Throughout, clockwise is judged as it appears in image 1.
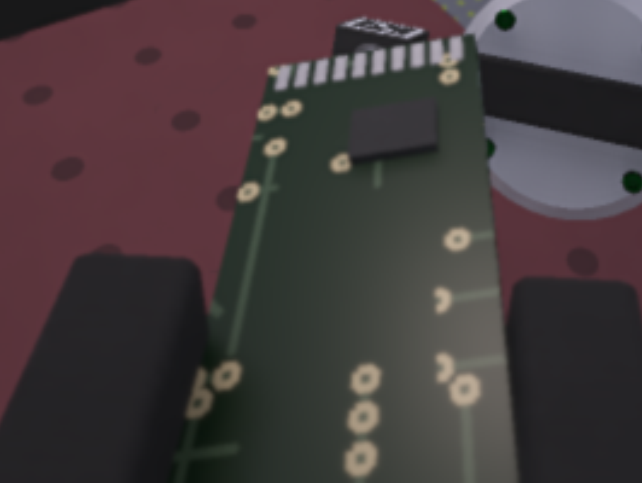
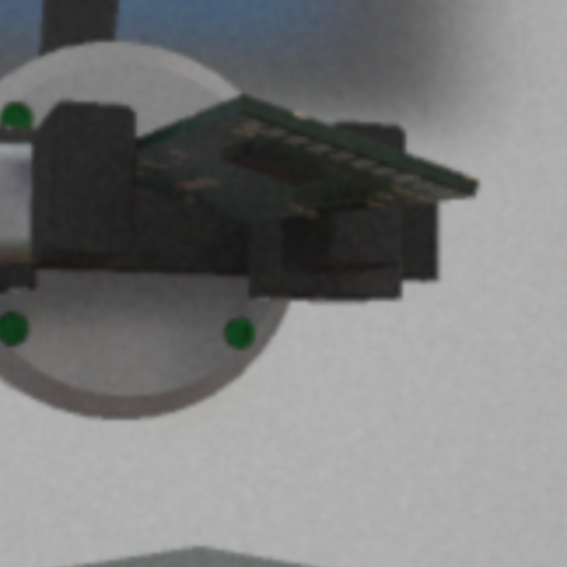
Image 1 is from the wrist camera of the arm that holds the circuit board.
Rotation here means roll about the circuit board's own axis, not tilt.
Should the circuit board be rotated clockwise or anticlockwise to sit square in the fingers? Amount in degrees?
clockwise, 14 degrees
